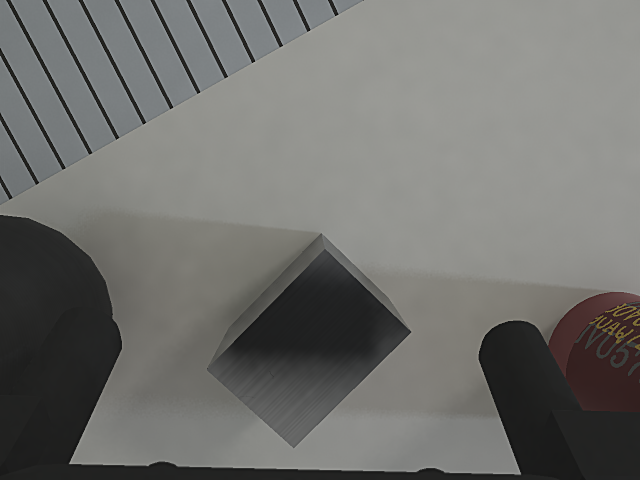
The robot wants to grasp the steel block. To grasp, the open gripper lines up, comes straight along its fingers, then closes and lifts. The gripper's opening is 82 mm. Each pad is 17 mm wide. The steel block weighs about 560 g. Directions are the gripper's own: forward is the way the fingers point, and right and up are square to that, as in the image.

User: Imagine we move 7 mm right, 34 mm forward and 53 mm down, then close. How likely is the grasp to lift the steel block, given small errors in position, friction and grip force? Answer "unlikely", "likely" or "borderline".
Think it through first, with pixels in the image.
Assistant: Open fingertips: (200, 380) and (438, 387)
Their height above the table: 16 mm
Way in: clear.
The fingers overlap it by 27 mm from their tips.
They meet a corner or a slope.
That's too steep for friction to hold.
Answer: unlikely

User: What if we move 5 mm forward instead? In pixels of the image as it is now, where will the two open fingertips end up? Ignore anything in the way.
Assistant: (127, 317) and (471, 327)

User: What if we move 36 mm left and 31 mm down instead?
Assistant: (1, 417) and (317, 425)
